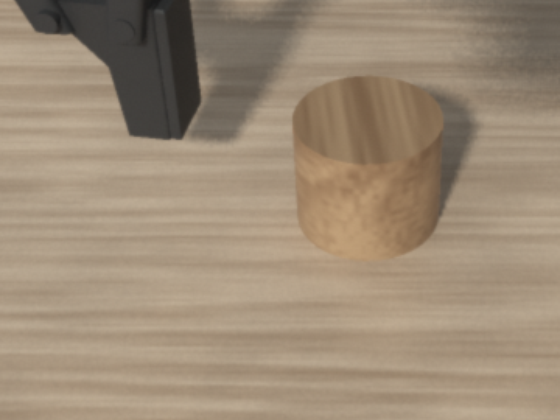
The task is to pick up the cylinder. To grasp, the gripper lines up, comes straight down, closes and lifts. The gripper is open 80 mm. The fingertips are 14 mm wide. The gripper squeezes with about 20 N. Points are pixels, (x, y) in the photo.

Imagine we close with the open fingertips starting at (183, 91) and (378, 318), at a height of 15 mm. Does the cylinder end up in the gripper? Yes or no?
No
